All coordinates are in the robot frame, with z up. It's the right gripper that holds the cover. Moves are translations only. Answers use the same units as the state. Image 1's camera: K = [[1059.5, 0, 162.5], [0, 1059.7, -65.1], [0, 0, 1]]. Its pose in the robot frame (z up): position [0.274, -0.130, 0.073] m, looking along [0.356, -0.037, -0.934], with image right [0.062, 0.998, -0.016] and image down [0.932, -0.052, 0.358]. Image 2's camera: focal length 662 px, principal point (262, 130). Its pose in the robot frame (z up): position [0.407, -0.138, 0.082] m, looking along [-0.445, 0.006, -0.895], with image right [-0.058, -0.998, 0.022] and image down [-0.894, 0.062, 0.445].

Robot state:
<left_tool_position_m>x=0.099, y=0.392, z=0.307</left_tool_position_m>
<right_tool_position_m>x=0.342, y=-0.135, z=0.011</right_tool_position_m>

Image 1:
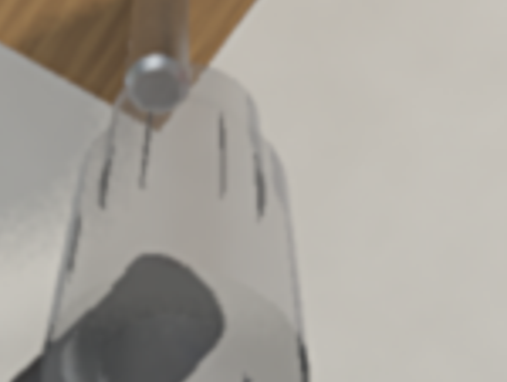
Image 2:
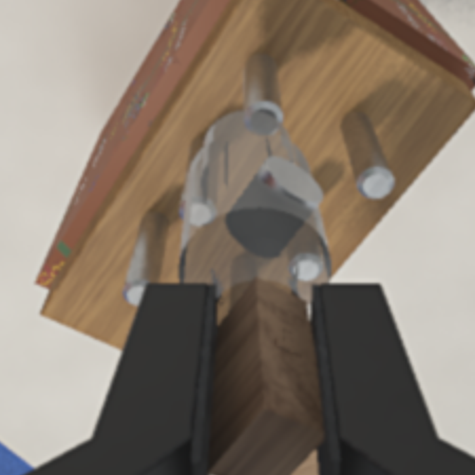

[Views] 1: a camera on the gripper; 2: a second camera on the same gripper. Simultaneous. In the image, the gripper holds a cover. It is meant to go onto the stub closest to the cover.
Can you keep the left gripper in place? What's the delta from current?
x=0.000, y=0.000, z=0.000
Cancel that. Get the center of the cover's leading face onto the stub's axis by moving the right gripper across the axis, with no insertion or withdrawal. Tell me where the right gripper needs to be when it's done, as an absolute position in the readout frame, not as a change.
x=0.343, y=-0.139, z=0.011
